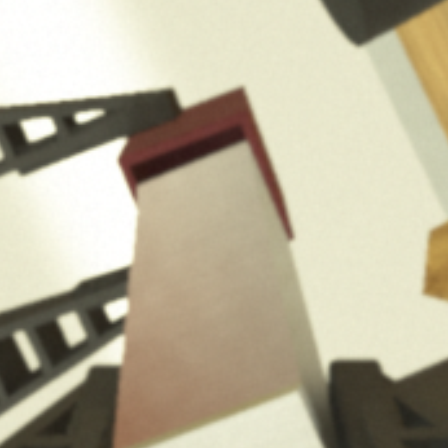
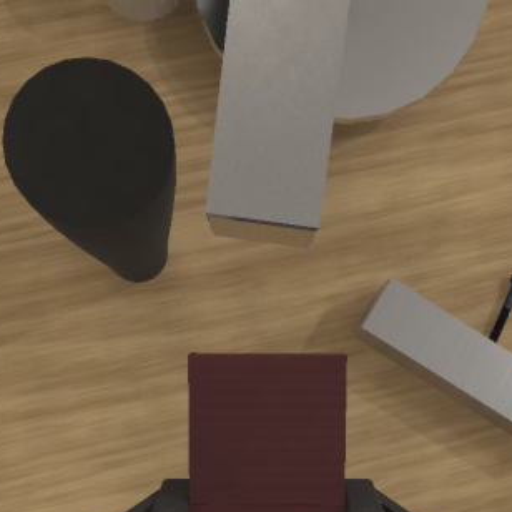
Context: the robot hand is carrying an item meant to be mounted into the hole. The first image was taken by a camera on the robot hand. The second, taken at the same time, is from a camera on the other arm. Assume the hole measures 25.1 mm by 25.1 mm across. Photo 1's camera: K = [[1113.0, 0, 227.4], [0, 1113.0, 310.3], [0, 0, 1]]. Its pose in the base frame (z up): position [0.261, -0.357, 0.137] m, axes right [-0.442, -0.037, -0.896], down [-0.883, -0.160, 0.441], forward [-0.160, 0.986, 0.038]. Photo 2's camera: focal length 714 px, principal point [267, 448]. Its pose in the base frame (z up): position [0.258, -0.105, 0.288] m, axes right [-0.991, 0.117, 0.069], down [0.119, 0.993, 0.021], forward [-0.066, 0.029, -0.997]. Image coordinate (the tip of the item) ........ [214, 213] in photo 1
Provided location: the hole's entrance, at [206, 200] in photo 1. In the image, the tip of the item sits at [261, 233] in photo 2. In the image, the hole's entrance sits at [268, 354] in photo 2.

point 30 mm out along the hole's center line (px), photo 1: [203, 233]
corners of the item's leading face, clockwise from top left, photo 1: [142, 186], [244, 144], [285, 240], [186, 280]
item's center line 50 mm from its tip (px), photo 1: [226, 325]
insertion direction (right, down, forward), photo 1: [0.00, -0.30, 0.95]
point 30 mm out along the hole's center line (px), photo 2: [269, 204]
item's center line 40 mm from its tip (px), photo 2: [287, 30]
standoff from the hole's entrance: 24.8 mm
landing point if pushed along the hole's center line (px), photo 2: [261, 354]
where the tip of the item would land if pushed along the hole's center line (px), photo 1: [215, 188]
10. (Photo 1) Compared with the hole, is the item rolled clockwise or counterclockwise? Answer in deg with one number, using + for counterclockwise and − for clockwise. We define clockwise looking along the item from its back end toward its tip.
1.9
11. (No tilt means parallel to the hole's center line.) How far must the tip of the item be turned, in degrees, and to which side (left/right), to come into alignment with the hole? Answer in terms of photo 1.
2.4 degrees, right
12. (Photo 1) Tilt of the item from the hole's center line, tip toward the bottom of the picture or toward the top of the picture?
up
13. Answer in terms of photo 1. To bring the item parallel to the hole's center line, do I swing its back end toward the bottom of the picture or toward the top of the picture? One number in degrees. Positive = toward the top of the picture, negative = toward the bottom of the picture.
6.8
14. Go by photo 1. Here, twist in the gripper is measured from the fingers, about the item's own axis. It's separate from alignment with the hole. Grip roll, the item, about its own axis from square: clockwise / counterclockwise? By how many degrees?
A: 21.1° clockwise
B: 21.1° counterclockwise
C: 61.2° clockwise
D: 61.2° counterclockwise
B
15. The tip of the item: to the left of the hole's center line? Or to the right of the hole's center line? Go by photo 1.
right
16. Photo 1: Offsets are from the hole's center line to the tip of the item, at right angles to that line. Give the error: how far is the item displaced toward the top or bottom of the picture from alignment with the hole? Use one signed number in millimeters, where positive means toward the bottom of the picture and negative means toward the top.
-2.5 mm
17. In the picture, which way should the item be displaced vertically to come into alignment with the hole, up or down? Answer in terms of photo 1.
Down
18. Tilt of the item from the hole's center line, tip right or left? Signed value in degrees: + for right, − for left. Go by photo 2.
-7.2
